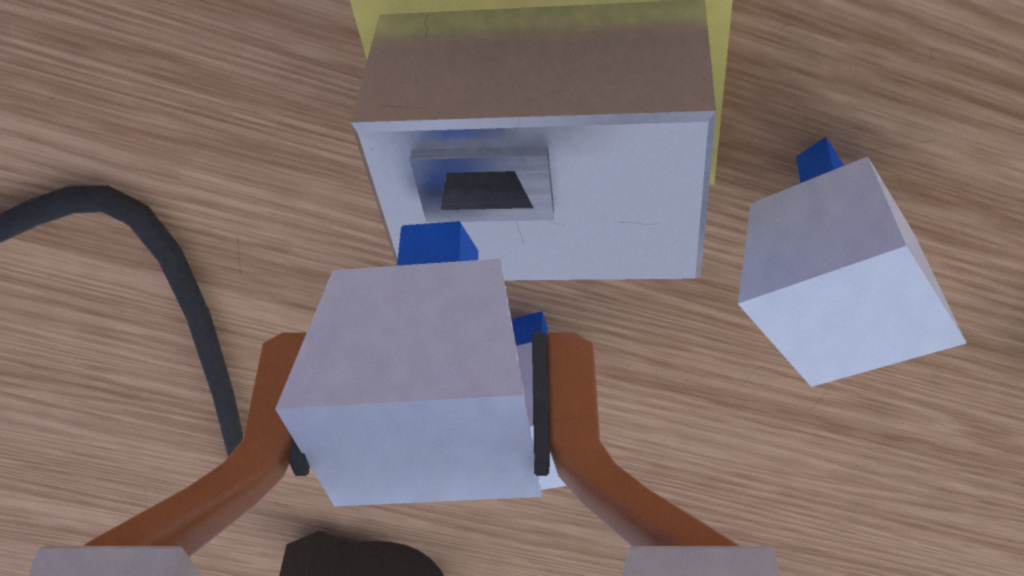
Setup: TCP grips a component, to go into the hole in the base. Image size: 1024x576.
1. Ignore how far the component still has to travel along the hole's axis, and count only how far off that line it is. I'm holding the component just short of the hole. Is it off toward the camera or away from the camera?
It's off away from the camera.
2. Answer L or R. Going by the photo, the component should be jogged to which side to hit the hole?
R
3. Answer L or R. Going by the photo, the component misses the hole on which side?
L
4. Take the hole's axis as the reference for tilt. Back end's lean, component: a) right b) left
a
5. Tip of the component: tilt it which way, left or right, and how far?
4.1° to the right
